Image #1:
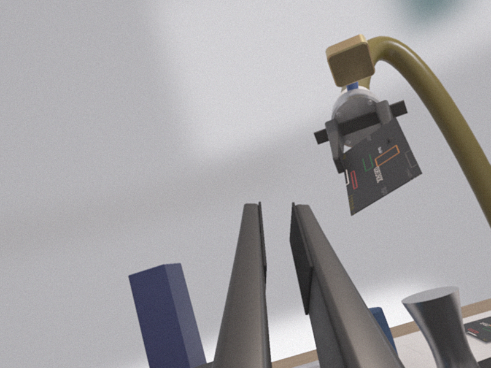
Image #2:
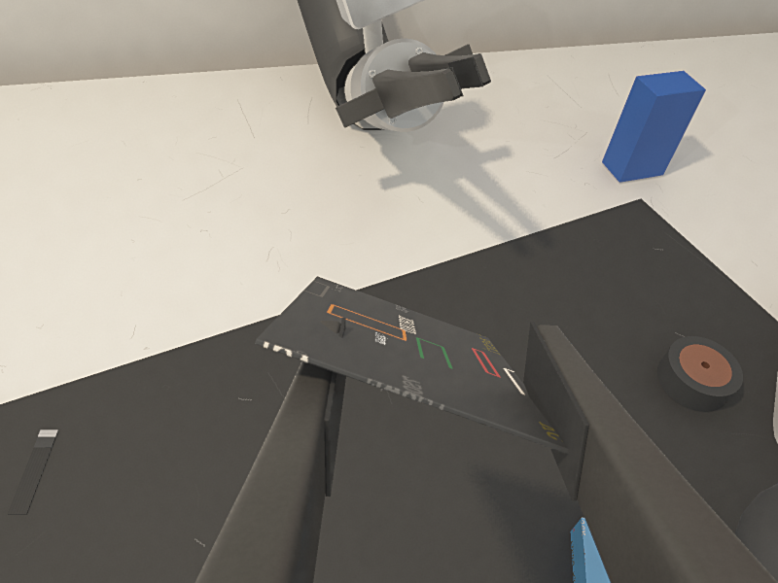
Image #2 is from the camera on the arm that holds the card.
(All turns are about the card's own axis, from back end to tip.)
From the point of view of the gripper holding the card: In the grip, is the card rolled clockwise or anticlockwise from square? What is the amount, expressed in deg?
19° clockwise
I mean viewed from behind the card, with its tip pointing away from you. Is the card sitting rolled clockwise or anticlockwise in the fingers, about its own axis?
clockwise
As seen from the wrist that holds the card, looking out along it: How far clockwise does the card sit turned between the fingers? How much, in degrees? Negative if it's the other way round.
+19
